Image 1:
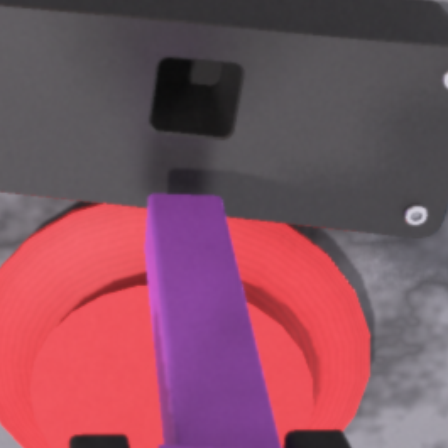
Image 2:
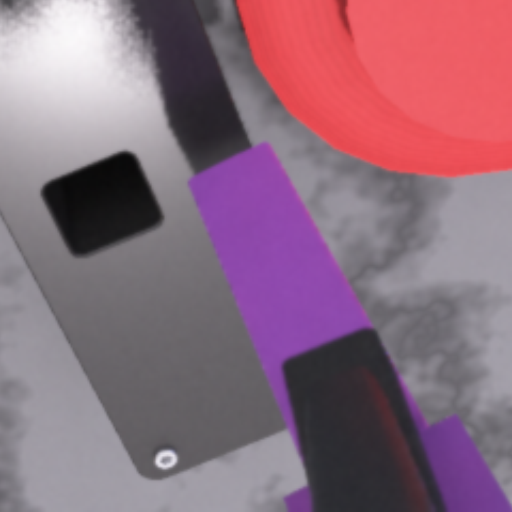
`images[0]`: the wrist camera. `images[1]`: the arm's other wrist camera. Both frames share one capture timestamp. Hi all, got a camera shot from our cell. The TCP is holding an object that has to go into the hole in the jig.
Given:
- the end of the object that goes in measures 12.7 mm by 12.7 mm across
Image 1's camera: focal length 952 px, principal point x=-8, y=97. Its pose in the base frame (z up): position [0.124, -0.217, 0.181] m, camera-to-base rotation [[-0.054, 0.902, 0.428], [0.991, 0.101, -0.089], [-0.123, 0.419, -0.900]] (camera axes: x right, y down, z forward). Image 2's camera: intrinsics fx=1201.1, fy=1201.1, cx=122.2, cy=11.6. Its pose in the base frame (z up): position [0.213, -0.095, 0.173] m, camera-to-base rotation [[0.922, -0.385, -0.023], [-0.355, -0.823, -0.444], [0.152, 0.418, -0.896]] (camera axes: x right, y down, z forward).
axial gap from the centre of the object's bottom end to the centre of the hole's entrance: 9.9 mm
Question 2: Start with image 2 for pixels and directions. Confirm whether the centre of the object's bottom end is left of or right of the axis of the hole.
right
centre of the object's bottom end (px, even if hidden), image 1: x=182, y=223
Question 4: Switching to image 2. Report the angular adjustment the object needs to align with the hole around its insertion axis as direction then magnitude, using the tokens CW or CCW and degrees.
CW 4
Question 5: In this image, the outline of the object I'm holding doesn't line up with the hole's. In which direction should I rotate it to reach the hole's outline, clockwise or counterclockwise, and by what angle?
Clockwise, 4°.
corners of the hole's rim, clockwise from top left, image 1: x=159, y=57, x=243, y=65, x=230, y=139, x=149, y=131
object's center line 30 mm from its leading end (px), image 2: x=306, y=323
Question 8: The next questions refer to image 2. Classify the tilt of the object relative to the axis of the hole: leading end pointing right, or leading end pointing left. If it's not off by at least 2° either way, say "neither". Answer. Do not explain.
neither
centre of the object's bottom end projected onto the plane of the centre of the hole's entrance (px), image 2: x=227, y=155
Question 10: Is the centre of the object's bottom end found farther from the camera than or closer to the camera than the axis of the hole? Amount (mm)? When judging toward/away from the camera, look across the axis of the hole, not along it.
closer, 1.4 mm
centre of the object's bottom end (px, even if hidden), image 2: x=243, y=192
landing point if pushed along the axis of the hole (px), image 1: x=179, y=195
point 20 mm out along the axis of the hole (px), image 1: x=204, y=152
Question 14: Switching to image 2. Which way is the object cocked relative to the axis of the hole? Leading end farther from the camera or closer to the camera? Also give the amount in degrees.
farther, 2°
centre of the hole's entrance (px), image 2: x=103, y=205
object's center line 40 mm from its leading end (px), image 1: x=208, y=384
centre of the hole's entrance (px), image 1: x=195, y=99
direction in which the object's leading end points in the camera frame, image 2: [-0.16, -0.38, 0.91]
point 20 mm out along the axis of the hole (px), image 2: x=123, y=290
